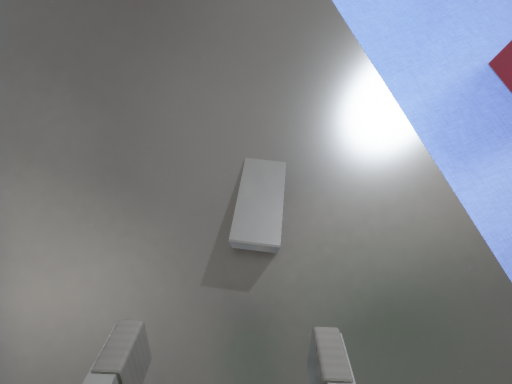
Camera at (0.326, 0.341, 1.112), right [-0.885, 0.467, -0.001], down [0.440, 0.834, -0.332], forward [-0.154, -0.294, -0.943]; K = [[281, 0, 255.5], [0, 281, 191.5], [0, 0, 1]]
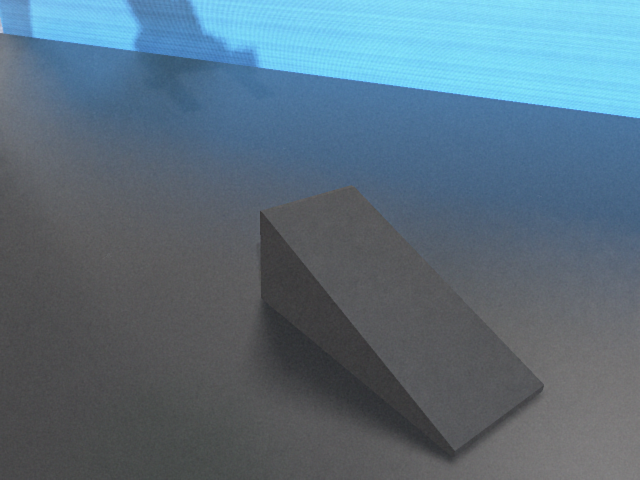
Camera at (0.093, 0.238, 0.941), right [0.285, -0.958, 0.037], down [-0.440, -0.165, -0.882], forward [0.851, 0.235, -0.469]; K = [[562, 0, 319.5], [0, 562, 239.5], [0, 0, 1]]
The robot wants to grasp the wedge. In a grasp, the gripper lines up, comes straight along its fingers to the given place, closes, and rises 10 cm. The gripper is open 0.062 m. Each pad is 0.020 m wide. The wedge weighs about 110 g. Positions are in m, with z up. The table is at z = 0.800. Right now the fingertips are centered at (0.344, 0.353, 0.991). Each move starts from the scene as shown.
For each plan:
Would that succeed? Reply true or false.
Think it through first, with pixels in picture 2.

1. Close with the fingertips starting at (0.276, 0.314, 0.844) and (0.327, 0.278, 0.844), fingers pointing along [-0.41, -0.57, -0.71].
Open fingertips: (257, 220) and (375, 187)
Their height above the table: 0.044 m
Way in: clear.
The fingers overlap it by 0.006 m from their tips.
Width at the pads: 0.049 m
Once gripped, the pads press on it head-on.
Weight: about 110 g
Center of mass: (363, 291)
The pads can hold that.
Answer: true

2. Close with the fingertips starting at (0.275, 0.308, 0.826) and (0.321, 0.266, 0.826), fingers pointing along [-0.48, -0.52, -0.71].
Open fingertips: (272, 264) and (395, 232)
Their height above the table: 0.026 m
Way in: clear.
The fingers overlap it by 0.027 m from their tips.
Width at the pads: 0.052 m
Once gripped, the pads press on it head-on.
Weight: about 110 g
Center of mass: (363, 291)
The pads can hold that.
Answer: true

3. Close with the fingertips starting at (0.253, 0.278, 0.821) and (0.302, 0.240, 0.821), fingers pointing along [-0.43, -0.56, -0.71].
Open fingertips: (328, 321) and (447, 273)
Their height above the table: 0.021 m
Way in: clear.
The fingers overlap it by 0.028 m from their tips.
Width at the pads: 0.050 m
Once gripped, the pads press on it head-on.
Weight: about 110 g
Center of mass: (363, 291)
The pads can hold that.
Answer: true

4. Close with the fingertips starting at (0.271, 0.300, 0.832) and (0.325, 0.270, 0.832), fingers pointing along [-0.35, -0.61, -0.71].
Open fingertips: (286, 259) and (390, 215)
Their height above the table: 0.032 m
Way in: clear.
The fingers overlap it by 0.024 m from their tips.
Width at the pads: 0.051 m
Once gripped, the pads press on it head-on.
Weight: about 110 g
Center of mass: (363, 291)
The pads can hold that.
Answer: true

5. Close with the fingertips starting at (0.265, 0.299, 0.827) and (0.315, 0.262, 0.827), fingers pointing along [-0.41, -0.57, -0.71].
Open fingertips: (284, 279) and (400, 237)
Their height above the table: 0.027 m
Way in: clear.
The fingers overlap it by 0.032 m from their tips.
Width at the pads: 0.049 m
Once gripped, the pads press on it head-on.
Weight: about 110 g
Center of mass: (363, 291)
The pads can hold that.
Answer: true

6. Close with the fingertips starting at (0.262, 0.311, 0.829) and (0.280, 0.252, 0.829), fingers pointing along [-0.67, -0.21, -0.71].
Open fingertips: (251, 274) and (414, 278)
Their height above the table: 0.029 m
Way in: a finger hits the wedge at (410, 269).
Answer: false

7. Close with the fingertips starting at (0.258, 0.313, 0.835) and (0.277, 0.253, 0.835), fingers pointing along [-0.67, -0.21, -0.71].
Open fingertips: (243, 264) and (410, 268)
Their height above the table: 0.035 m
Way in: clear.
The fingers overlap it by 0.014 m from their tips.
They meet a corner or a slope.
That's too steep for friction to hold.
Answer: false

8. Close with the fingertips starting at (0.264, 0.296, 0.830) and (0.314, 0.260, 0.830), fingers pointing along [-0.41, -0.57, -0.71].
Open fingertips: (291, 275) and (407, 233)
Their height above the table: 0.030 m
Way in: clear.
The fingers overlap it by 0.025 m from their tips.
Width at the pads: 0.049 m
Once gripped, the pads press on it head-on.
Weight: about 110 g
Center of mass: (363, 291)
The pads can hold that.
Answer: true
